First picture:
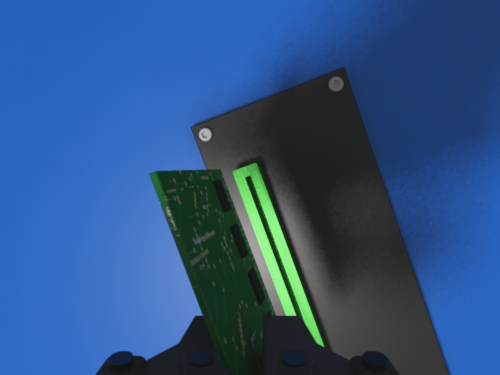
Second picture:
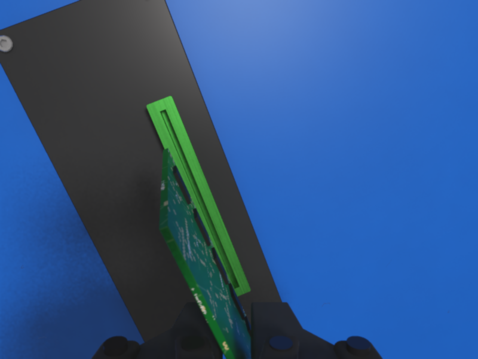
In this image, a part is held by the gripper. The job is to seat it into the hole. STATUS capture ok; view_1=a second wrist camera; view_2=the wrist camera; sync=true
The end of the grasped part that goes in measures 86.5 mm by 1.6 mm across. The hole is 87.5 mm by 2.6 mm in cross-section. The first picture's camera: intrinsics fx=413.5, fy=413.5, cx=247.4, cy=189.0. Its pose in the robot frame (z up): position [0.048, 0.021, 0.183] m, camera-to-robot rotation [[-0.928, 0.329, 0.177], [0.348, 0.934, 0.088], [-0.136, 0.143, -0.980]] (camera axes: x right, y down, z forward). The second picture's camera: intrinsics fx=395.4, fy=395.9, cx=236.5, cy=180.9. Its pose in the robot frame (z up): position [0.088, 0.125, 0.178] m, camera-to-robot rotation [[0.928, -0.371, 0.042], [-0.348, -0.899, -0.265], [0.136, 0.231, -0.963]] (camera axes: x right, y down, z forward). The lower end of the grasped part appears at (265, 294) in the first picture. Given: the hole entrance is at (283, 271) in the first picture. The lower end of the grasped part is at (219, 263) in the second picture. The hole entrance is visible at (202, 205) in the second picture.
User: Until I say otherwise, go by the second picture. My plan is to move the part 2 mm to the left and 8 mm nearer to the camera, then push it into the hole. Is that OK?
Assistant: Not yet. Tilt the part's back end 5.3° nearer to the camera, pivoting on its leading end. Then make that move, and slide it straight in.
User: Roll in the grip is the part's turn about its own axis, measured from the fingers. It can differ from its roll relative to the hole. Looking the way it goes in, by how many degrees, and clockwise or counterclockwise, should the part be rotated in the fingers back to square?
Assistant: It should be rotated 21.2° clockwise back to square.
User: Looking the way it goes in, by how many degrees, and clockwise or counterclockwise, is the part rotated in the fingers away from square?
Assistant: It's rotated 21.2° counterclockwise away from square.
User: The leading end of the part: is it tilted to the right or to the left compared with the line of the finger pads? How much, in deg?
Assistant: left, 9.3°
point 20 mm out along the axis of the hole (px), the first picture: (280, 289)
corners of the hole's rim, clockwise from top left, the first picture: (245, 180), (251, 178), (318, 359), (313, 361)
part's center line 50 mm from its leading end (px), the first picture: (236, 368)
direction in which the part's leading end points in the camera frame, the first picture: [0.16, -0.05, 0.99]
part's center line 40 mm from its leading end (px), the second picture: (239, 348)
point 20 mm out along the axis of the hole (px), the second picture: (205, 219)
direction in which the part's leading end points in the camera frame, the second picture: [-0.16, -0.32, 0.93]
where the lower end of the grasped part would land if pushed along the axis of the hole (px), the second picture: (210, 220)
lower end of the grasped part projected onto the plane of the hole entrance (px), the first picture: (275, 254)
